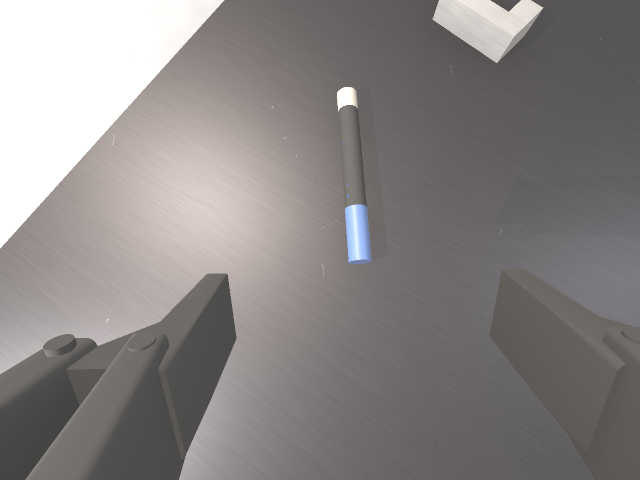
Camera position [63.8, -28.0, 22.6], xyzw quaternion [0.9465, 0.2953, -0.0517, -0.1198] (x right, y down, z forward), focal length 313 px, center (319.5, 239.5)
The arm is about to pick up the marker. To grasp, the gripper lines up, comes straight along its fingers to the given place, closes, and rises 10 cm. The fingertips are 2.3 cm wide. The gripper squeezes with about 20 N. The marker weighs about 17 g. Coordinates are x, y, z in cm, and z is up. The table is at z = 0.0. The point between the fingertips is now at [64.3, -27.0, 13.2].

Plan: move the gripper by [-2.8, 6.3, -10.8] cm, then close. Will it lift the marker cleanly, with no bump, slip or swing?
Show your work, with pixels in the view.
Open fingertips: [305, 214] and [418, 211]
Their height above the table: 2.4 cm
Way in: clear.
Between the pads: nothing. They close 0.2 cm short of it.
Answer: No.

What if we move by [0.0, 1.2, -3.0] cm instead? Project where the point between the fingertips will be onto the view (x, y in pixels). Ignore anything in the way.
[370, 285]

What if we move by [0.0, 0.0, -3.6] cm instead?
[353, 310]
